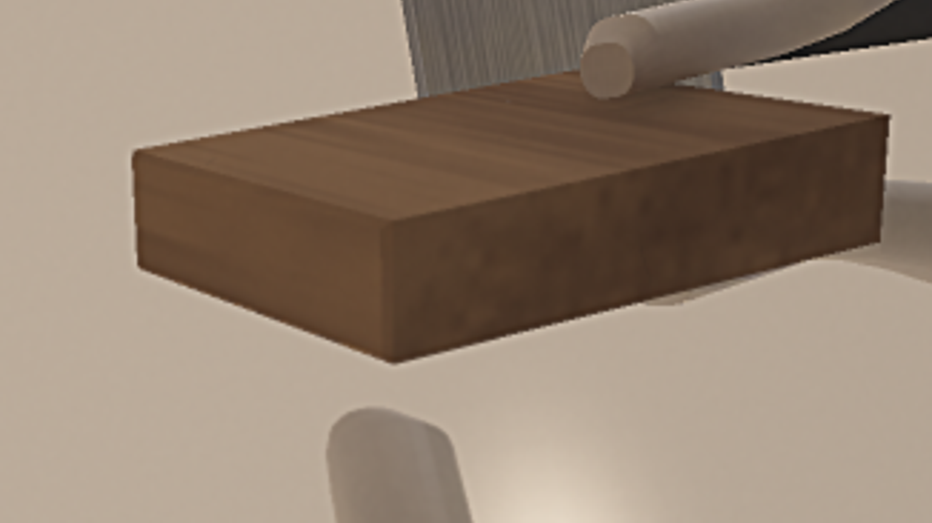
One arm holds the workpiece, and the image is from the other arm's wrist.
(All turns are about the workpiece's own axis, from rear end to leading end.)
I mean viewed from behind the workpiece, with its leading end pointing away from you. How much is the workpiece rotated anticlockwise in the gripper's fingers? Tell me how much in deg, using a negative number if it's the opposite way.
12

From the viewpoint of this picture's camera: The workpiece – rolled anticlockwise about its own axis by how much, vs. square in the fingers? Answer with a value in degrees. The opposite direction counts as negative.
-12

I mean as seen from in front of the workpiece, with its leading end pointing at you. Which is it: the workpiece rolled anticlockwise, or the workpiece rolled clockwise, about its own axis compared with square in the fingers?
clockwise
